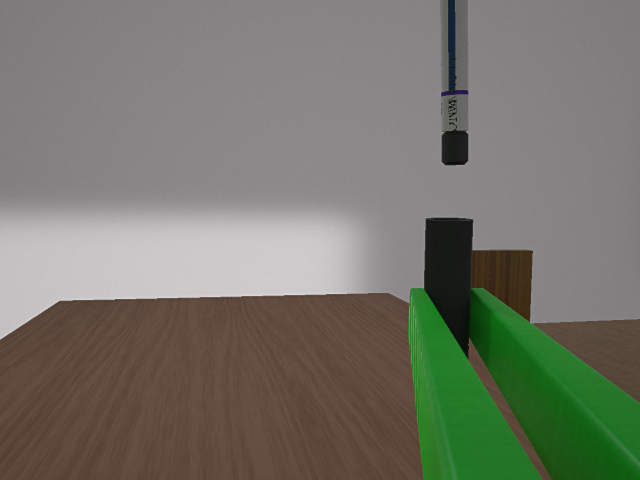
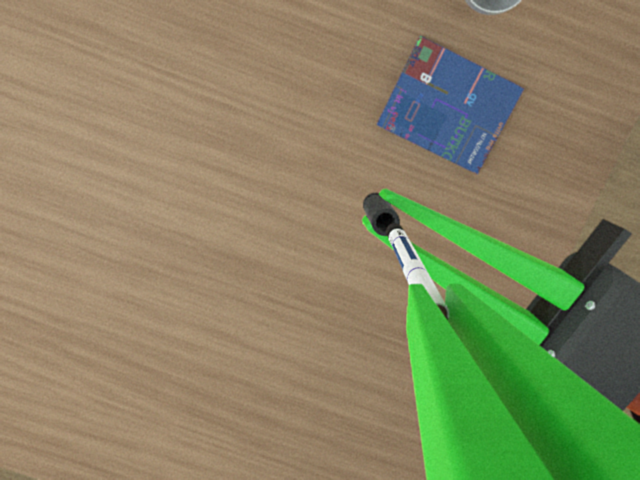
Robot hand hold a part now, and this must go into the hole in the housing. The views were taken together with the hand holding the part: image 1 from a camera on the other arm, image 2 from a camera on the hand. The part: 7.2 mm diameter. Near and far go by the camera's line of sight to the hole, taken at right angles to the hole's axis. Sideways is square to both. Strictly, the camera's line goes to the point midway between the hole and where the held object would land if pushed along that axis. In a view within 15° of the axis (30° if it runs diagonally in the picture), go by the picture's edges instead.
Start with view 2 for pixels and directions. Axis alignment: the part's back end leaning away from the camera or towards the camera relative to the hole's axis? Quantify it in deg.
Away, 3°
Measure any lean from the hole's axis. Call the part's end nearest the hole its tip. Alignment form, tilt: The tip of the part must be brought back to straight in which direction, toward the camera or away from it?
The tip must be brought back 3° away from the camera.
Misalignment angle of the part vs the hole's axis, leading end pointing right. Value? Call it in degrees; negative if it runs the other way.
+2
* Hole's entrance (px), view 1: (449, 219)
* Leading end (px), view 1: (455, 165)
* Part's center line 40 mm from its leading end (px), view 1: (454, 13)
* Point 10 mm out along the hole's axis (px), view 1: (450, 183)
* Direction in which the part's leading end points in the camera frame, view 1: [0.04, 0.99, 0.15]
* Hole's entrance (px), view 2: (385, 222)
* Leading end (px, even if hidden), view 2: (394, 230)
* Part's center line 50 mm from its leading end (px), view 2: (416, 274)
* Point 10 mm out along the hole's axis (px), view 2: (388, 227)
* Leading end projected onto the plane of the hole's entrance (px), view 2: (389, 222)
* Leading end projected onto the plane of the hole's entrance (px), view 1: (453, 219)
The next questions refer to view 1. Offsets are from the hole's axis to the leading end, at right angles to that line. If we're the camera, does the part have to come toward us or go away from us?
away from us
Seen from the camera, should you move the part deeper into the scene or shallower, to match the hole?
Deeper
